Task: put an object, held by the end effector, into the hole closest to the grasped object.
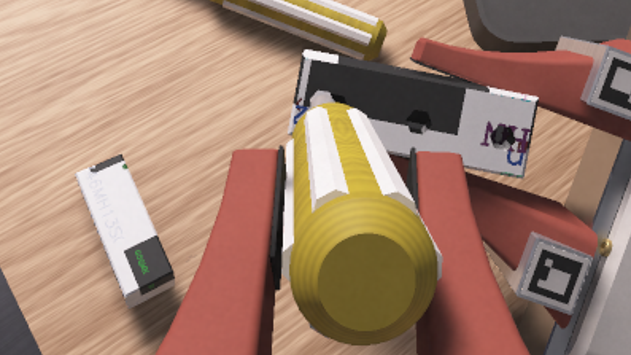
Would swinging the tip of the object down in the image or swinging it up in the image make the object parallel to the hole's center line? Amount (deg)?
down, 0.6 degrees

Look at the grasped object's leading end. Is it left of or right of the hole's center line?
left

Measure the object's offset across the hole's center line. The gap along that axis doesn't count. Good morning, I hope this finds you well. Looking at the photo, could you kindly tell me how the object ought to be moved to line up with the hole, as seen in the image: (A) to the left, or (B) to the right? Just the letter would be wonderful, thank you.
B

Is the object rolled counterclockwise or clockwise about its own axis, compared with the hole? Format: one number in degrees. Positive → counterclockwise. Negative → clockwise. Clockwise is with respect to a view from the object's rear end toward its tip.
0.2

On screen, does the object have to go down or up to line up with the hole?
Down

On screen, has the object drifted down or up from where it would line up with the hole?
Up

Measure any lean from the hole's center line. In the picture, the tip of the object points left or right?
left

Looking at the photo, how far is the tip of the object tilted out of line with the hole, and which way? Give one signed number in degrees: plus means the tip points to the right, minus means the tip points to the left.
-4.4°
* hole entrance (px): [335, 106]
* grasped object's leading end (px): [321, 101]
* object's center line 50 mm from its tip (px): [331, 139]
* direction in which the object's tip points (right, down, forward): [-0.07, -0.02, 1.00]
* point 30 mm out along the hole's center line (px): [332, 125]

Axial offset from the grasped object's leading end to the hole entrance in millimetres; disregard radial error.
Unclear when looking along the axis: probably 0 to 12 mm. A look from the side would settle it.
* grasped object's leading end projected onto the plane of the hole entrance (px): [322, 98]
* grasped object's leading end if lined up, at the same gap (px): [335, 109]
